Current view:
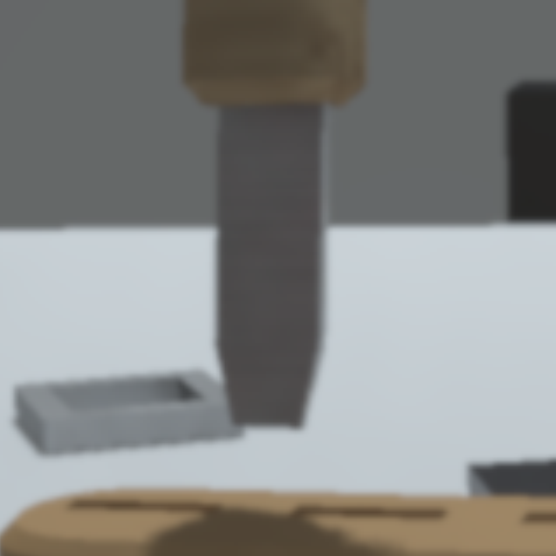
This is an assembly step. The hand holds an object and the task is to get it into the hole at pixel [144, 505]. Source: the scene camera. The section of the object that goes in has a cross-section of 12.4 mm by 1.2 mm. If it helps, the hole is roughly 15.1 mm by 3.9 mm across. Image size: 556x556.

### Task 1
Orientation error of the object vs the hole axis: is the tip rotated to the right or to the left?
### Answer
left

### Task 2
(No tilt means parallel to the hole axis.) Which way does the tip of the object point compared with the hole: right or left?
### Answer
Left

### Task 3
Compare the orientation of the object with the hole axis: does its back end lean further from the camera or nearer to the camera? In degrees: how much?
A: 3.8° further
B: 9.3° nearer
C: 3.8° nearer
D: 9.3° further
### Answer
D
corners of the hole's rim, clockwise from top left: (63, 508), (77, 499), (224, 503), (212, 512)
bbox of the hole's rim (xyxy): [63, 499, 224, 512]
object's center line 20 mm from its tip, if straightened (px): (259, 221)

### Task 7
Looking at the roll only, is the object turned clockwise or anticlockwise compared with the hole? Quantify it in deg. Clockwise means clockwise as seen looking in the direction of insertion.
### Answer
18.4° clockwise
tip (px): (268, 428)

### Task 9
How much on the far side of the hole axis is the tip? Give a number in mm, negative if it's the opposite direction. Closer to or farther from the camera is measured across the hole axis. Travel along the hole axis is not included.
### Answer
-1.2

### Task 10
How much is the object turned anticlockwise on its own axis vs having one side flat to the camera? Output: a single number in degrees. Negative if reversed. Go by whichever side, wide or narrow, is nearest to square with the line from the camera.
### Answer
-35.6
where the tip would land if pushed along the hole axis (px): (271, 502)
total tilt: 9.9°
